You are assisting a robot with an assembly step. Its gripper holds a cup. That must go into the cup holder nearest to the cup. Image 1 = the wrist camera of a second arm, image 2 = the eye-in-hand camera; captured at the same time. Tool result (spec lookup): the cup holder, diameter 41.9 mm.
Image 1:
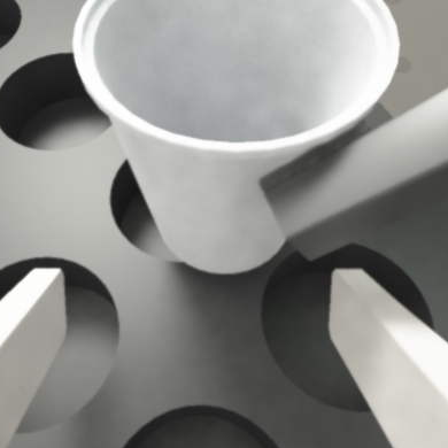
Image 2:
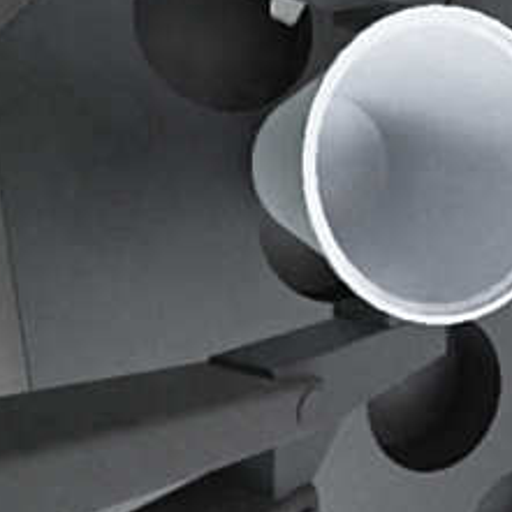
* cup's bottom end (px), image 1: (223, 212)
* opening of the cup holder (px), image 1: (183, 193)
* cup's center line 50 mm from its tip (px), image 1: (231, 58)
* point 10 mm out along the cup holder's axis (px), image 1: (182, 173)
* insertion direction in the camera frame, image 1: [0.01, 0.51, 0.86]
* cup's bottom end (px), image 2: (324, 164)
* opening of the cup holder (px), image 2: (339, 218)
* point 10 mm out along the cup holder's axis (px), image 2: (356, 219)
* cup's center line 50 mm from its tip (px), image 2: (432, 164)
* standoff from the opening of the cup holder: 8 mm
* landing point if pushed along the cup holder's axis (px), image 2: (312, 166)
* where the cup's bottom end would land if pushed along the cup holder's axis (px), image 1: (222, 225)
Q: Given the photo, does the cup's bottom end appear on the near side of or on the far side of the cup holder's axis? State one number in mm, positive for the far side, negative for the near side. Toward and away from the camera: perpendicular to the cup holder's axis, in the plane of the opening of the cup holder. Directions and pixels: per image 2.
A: -7
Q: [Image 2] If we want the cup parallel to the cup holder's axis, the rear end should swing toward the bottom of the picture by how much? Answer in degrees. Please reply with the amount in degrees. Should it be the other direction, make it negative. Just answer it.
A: -3
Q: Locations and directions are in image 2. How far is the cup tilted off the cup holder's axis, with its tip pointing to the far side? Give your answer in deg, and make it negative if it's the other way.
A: 0
